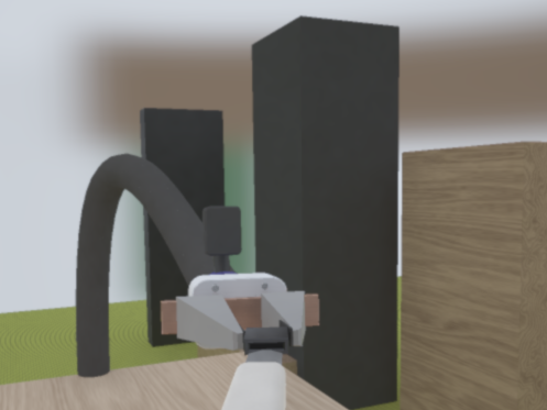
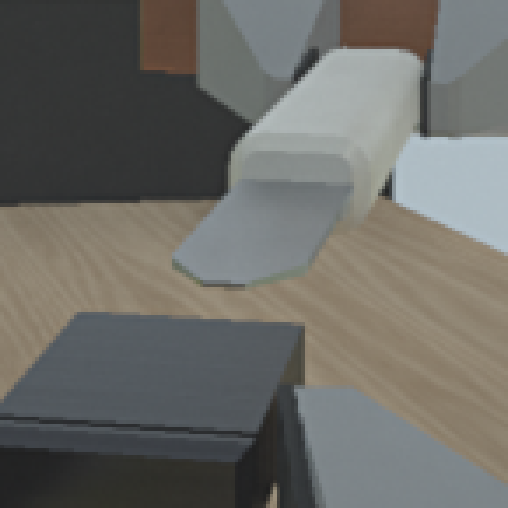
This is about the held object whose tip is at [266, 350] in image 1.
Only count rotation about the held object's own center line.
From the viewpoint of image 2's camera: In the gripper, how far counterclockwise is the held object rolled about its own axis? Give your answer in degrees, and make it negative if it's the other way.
0
